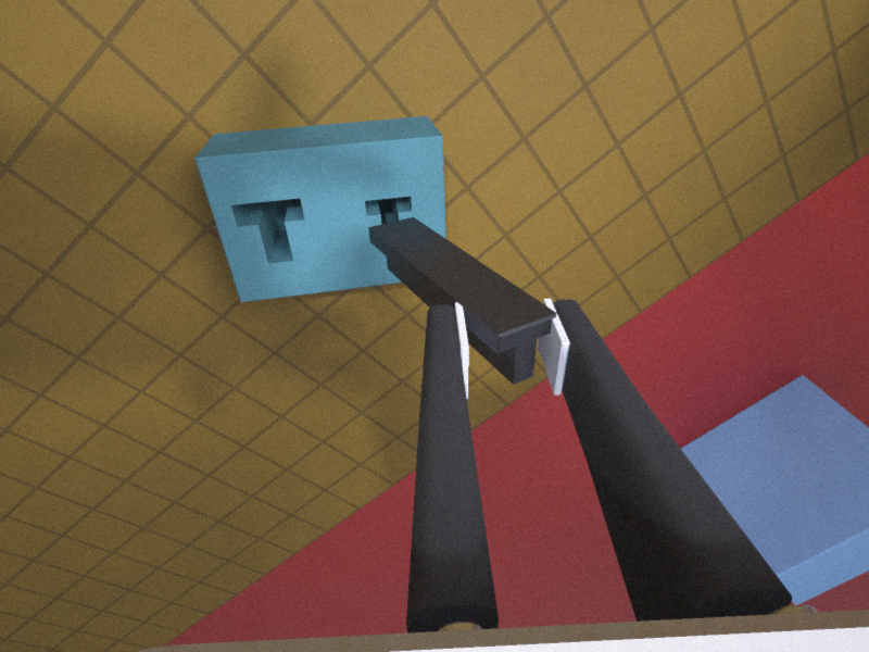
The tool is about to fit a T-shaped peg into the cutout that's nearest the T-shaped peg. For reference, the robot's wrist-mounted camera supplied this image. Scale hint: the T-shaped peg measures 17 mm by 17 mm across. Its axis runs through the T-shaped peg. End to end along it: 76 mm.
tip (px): (392,244)
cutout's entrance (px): (390,220)
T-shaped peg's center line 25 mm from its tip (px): (426,271)
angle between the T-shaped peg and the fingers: 27 degrees
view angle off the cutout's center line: 22 degrees
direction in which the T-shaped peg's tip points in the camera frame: [-0.49, -0.47, 0.74]
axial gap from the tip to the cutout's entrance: 22.0 mm
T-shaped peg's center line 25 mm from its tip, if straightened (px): (400,277)
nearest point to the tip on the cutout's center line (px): (396,243)
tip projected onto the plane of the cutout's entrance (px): (386,220)
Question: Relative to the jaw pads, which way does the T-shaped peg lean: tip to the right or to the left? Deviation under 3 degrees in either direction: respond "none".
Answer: left
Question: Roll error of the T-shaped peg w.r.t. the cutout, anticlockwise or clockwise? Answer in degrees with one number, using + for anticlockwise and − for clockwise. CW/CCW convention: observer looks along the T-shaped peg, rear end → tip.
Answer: -1
